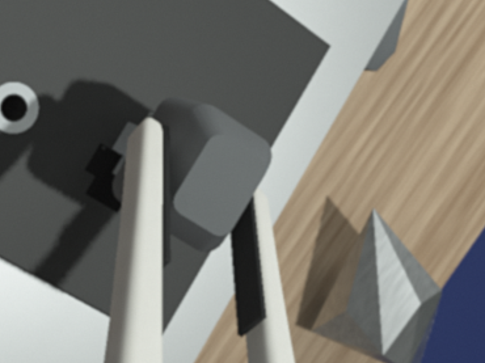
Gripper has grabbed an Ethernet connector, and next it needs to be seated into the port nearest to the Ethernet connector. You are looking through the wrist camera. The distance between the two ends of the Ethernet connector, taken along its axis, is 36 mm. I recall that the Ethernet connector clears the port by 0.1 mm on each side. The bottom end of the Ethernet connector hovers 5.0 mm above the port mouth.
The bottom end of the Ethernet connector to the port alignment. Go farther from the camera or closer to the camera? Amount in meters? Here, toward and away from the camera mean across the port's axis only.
Closer, 0.0013 m

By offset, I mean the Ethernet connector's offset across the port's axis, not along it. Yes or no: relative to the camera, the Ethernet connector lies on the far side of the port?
Yes

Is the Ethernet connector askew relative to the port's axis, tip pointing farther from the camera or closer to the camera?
Farther

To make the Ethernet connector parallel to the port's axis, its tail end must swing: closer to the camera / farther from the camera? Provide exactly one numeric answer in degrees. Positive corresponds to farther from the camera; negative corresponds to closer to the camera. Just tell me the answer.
6
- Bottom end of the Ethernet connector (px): (147,152)
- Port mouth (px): (119,172)
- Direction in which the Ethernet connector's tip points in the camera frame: [-0.28, -0.17, 0.95]
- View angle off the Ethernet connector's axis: 17°
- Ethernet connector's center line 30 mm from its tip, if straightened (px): (226,180)
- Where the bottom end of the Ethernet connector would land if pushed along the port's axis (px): (136,148)
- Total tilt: 6°
